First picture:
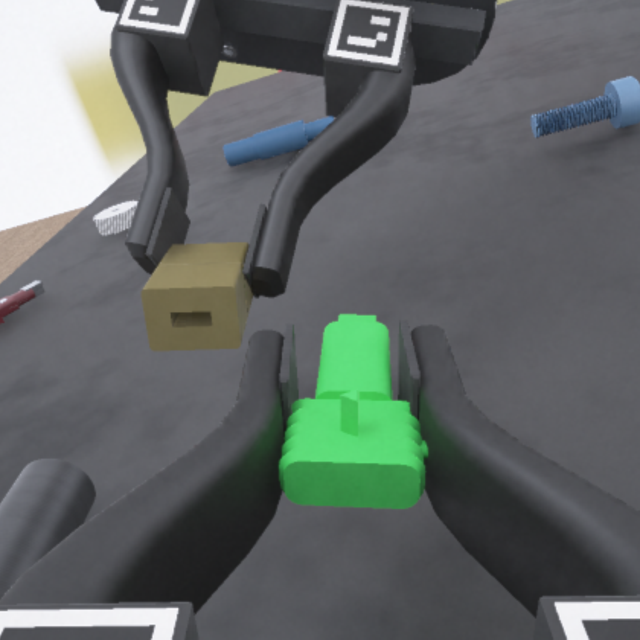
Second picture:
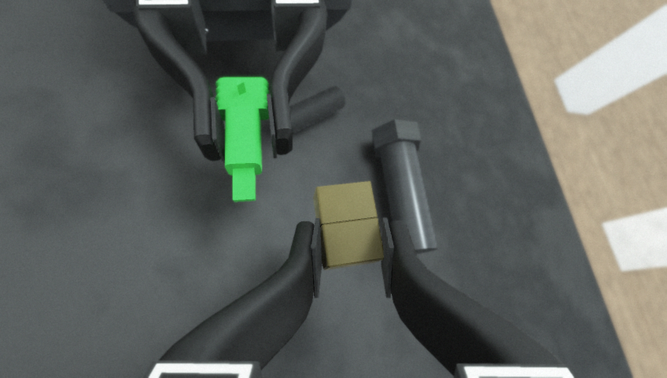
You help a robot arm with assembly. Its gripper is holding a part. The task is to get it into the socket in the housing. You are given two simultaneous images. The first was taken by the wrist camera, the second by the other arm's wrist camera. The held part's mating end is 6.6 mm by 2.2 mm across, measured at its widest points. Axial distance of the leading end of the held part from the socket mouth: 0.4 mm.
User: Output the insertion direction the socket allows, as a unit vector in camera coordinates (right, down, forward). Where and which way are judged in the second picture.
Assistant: [0.15, 0.95, -0.28]
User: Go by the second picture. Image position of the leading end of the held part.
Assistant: (244, 200)
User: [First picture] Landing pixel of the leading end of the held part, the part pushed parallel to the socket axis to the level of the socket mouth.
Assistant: (357, 319)
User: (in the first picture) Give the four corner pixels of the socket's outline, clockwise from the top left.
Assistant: (170, 312), (210, 311), (212, 326), (172, 327)
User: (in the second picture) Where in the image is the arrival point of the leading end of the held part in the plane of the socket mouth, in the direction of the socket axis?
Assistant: (244, 201)
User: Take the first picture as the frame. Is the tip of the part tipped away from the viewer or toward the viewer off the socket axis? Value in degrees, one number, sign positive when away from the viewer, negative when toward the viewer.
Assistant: -1.7
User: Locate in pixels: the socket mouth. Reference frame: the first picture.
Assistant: (191, 319)
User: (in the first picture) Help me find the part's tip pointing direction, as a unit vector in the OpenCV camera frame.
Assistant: [0.08, -0.40, 0.91]
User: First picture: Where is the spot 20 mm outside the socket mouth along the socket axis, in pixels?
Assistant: (166, 377)
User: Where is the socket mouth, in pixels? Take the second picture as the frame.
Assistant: (340, 190)
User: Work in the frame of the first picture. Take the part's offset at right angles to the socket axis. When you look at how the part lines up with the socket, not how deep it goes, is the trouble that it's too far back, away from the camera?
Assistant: No
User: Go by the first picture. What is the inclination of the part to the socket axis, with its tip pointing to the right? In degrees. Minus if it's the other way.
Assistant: 3.2
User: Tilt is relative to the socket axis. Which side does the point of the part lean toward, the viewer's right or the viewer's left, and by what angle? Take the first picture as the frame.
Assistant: The viewer's right, 3.2°
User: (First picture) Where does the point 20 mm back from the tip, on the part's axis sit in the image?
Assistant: (355, 380)
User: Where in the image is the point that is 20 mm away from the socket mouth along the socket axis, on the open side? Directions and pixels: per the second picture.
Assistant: (331, 134)
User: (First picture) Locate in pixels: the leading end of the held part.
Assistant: (357, 320)
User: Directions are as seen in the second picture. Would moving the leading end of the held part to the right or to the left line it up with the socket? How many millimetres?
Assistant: 30.6 mm right
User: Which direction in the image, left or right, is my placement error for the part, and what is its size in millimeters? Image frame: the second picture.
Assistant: Left, 30.6 mm
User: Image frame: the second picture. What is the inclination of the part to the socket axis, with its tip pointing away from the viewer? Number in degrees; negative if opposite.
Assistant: -1.2
